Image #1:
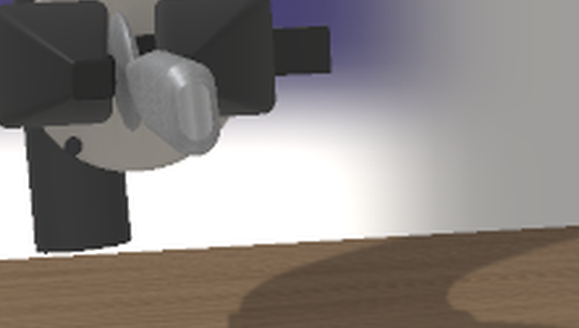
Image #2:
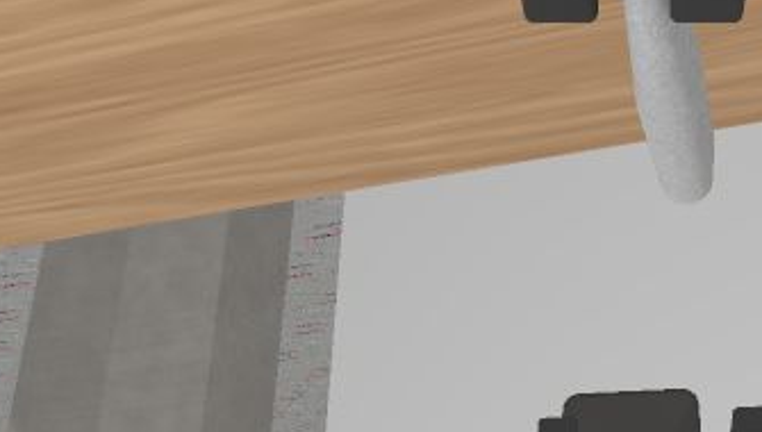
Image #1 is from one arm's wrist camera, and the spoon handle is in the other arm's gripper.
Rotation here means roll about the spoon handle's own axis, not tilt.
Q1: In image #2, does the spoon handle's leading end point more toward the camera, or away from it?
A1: away
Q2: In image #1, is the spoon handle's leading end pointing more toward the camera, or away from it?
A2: toward
